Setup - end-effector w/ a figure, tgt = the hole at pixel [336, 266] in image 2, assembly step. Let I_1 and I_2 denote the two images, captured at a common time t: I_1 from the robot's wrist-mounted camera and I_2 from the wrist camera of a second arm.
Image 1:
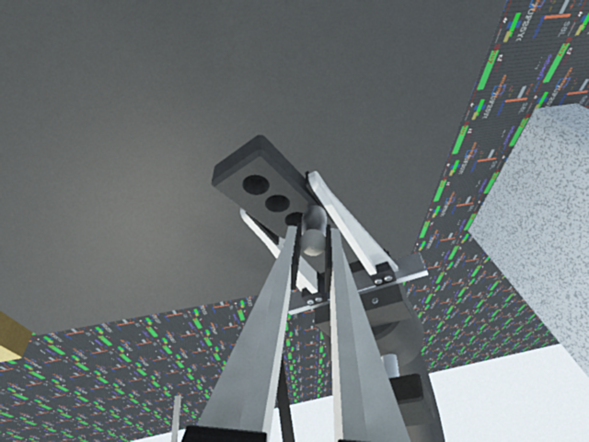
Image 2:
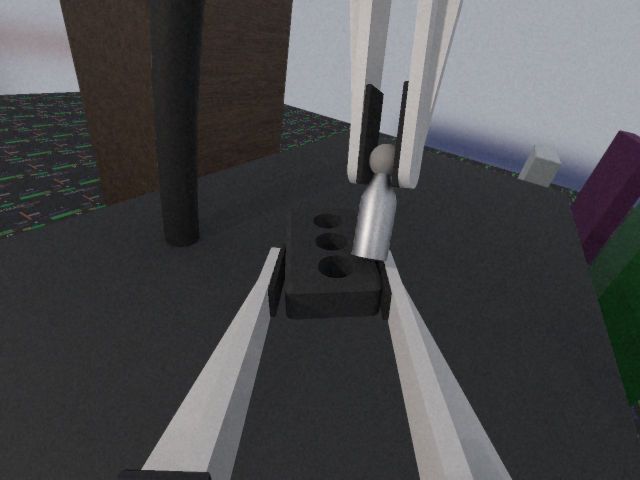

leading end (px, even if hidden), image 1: (314, 216)
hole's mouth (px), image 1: (296, 220)
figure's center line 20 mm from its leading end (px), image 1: (313, 227)
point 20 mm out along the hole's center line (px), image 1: (298, 245)
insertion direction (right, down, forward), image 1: [-0.07, -0.75, 0.65]
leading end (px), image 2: (368, 257)
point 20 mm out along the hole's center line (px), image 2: (338, 224)
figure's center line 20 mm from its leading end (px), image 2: (377, 209)
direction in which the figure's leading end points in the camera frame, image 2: [-0.16, 0.99, 0.06]
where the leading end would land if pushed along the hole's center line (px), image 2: (368, 265)
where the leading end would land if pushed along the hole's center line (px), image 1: (313, 211)
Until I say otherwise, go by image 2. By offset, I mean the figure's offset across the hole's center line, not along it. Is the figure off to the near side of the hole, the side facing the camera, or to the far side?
far
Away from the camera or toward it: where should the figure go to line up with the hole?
Toward it
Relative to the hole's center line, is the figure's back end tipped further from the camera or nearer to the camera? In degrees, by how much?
further, 30 deg
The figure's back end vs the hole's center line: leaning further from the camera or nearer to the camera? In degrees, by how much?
further, 30 deg
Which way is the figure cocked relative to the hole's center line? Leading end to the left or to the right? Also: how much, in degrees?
left, 5 deg
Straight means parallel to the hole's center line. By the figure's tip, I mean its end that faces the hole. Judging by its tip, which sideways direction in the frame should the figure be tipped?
Right
